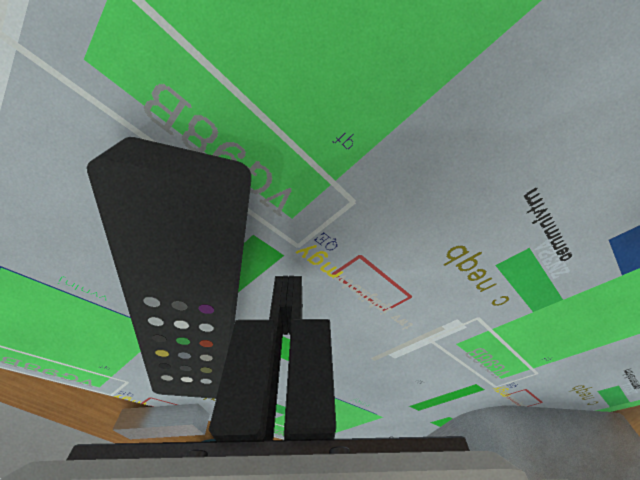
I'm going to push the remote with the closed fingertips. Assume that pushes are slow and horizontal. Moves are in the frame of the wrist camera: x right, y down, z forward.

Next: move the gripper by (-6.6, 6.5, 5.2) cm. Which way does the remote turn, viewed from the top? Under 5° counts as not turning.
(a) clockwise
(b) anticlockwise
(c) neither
a
